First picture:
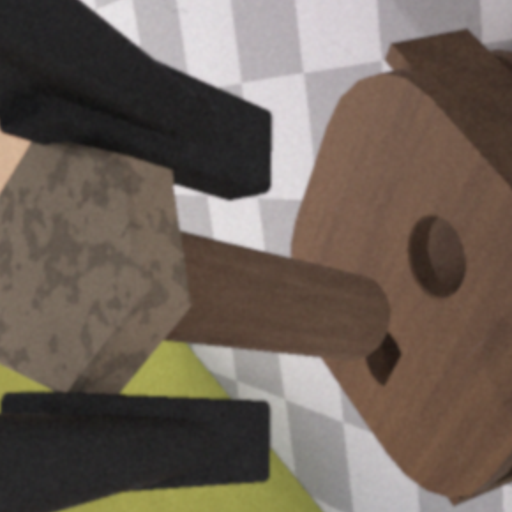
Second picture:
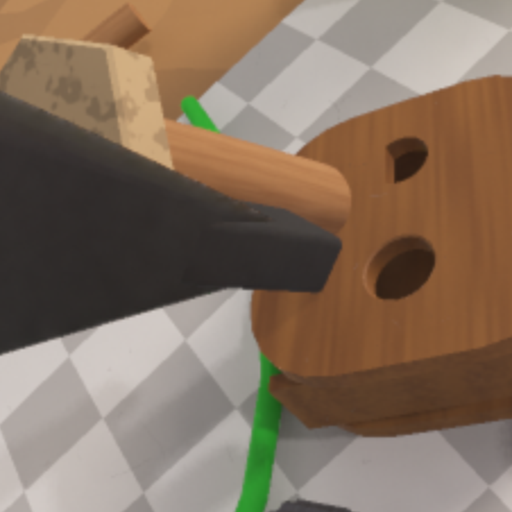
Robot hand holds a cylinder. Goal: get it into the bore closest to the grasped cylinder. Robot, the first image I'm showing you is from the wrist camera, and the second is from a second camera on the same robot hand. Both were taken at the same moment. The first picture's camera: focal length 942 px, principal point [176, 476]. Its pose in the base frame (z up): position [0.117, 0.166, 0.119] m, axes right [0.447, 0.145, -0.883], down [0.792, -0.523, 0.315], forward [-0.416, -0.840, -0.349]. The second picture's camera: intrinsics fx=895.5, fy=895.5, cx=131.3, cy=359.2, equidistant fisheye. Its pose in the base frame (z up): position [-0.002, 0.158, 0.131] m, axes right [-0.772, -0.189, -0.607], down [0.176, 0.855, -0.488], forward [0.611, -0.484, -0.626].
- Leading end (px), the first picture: [351, 317]
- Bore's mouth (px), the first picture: [435, 258]
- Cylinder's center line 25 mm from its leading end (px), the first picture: [247, 299]
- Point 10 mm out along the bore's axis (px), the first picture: [382, 273]
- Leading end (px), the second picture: [315, 202]
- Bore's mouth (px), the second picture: [398, 266]
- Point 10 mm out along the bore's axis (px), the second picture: [373, 231]
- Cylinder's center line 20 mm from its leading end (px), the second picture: [242, 187]
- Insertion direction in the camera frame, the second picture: [0.61, 0.49, 0.63]
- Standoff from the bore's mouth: 19.0 mm
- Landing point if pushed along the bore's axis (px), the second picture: [369, 272]
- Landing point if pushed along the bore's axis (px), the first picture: [454, 285]

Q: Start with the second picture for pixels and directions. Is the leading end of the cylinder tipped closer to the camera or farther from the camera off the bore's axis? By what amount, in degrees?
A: 26 degrees farther

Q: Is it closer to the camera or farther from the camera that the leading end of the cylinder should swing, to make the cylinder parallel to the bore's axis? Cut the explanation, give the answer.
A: Closer

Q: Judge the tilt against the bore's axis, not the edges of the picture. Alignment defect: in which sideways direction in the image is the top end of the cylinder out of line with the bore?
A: Left

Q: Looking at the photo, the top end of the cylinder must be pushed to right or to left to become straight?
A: right

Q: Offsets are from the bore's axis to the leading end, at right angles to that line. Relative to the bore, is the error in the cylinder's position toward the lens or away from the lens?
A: Away from the lens

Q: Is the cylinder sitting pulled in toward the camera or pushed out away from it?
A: Pushed out away from the camera, 3.2 mm.
